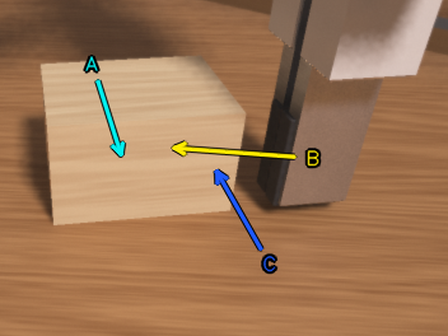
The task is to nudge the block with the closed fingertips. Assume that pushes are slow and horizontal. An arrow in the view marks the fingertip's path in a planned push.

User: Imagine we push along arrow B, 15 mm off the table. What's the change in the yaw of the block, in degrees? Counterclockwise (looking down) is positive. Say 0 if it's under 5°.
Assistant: 0
